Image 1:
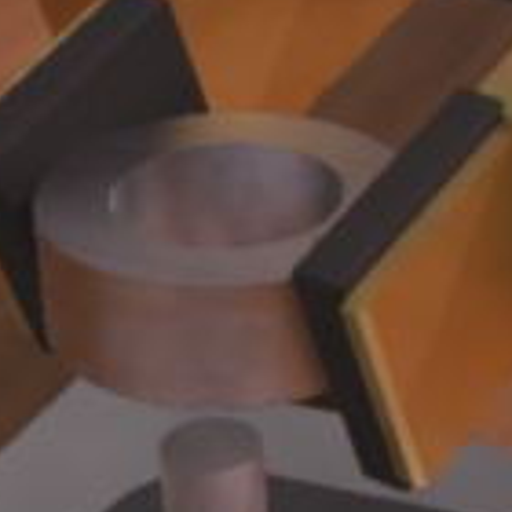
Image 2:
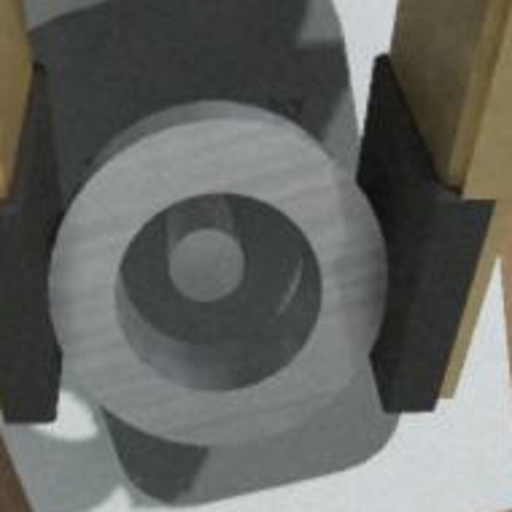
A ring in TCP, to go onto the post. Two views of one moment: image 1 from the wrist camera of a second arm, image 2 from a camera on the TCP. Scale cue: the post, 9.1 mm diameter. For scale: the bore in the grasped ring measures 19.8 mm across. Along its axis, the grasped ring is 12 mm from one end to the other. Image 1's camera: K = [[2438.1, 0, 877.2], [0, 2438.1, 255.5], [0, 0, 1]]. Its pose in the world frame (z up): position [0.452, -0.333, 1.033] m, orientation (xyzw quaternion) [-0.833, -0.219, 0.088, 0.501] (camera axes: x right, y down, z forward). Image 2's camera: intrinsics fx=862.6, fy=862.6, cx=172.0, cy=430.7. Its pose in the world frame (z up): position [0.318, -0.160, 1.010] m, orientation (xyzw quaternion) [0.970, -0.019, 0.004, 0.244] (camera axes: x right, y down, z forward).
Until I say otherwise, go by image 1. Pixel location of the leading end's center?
(235, 313)

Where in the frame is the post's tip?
(211, 444)

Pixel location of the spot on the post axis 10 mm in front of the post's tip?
(204, 349)

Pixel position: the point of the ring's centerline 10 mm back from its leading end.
(229, 215)

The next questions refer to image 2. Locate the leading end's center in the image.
(211, 259)

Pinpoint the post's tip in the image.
(206, 266)

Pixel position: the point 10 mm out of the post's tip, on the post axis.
(211, 293)

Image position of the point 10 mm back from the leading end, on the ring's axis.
(217, 290)

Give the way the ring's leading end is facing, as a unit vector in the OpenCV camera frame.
[-0.02, -0.47, 0.88]

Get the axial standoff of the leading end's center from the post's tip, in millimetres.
12 mm

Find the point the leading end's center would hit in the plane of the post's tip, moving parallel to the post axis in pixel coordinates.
(205, 231)

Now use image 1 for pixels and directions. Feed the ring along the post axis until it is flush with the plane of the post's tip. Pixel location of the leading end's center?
(242, 422)

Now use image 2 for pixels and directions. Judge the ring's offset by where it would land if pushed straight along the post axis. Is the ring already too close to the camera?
Yes

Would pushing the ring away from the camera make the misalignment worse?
No

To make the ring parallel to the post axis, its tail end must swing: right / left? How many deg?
0°

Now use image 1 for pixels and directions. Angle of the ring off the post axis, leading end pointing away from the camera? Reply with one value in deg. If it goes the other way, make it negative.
0
